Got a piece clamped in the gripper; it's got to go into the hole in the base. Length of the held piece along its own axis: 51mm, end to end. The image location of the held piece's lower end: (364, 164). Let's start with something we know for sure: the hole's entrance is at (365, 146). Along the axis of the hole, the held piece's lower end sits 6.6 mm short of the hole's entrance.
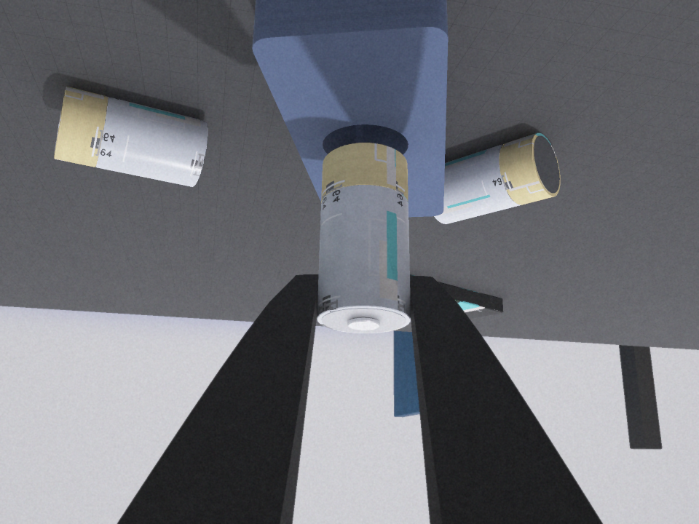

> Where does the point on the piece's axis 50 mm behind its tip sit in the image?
(363, 321)
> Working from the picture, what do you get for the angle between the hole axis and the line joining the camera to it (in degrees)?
62°
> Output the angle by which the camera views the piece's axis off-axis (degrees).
59°
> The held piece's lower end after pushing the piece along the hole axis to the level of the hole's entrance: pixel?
(365, 145)
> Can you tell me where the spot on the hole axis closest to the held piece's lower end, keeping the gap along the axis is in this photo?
(365, 165)
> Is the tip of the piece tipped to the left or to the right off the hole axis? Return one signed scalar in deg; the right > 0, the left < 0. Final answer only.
0
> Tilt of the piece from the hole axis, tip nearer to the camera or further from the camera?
Further
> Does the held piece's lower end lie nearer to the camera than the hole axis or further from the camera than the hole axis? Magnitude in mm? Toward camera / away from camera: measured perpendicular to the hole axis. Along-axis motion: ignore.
Nearer, 0.2 mm
